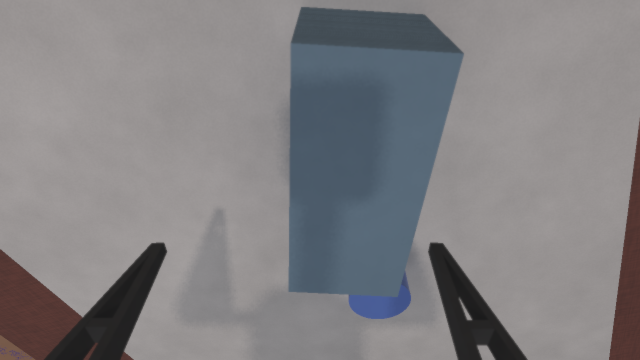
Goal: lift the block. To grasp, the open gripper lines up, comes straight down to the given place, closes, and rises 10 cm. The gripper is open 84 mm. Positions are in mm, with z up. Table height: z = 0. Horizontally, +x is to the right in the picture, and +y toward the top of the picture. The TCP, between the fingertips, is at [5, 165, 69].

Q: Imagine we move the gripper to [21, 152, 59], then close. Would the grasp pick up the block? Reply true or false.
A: false

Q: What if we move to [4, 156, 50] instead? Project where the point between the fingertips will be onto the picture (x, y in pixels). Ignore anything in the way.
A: [298, 227]

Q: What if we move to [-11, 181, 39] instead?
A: [258, 153]

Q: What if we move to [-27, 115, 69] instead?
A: [221, 336]

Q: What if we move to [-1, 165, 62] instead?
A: [282, 231]

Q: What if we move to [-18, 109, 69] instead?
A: [245, 344]

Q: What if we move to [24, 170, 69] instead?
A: [356, 235]

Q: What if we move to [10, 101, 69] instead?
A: [314, 357]
